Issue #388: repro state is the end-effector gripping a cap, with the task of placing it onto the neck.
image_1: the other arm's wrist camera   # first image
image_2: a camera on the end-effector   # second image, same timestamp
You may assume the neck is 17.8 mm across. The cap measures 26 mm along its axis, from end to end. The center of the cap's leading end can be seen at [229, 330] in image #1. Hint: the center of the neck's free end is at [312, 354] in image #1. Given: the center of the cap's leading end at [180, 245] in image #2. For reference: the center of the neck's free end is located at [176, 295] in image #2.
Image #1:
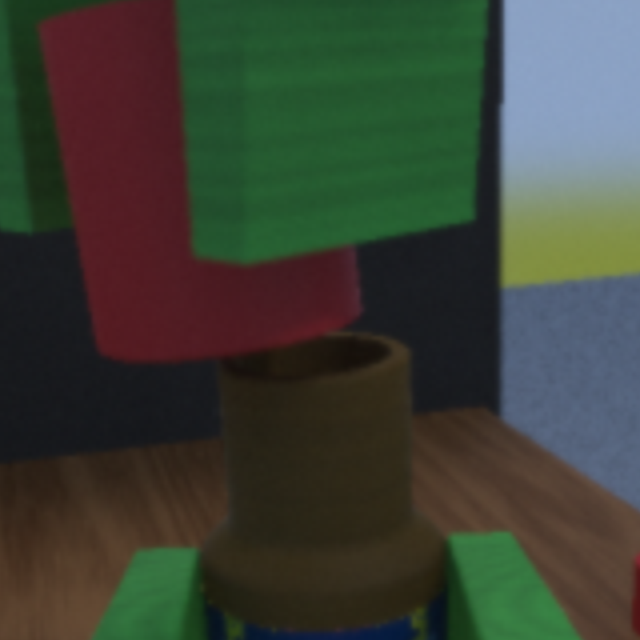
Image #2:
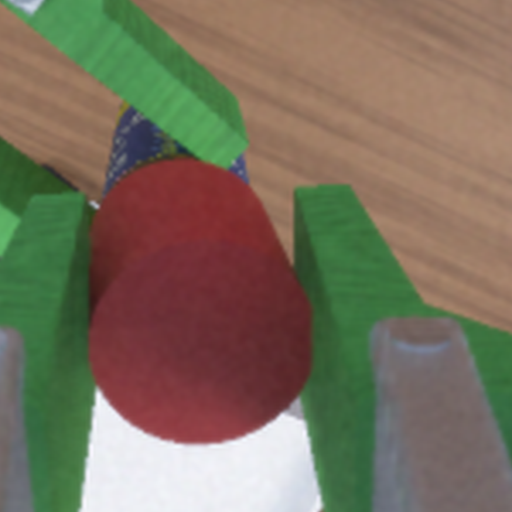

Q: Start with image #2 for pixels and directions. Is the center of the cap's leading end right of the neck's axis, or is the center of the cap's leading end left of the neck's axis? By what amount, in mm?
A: 0 mm
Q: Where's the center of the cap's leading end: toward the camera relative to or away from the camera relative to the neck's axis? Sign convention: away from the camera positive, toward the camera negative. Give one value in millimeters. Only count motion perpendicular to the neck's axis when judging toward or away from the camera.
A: -9
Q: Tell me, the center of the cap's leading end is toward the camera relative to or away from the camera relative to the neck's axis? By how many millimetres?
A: toward, 9 mm
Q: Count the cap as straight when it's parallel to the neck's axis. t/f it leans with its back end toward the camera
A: true
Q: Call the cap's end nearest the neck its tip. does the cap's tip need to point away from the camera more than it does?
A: no
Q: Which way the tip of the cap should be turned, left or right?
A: It should be turned to the right.
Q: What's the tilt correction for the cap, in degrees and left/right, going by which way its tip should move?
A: 5° right
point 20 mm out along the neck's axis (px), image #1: [301, 126]
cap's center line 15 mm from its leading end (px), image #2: [191, 297]
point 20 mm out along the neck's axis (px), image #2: [177, 375]
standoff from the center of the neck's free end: 4 mm
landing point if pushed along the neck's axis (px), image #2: [180, 233]
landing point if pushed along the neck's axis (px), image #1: [232, 374]
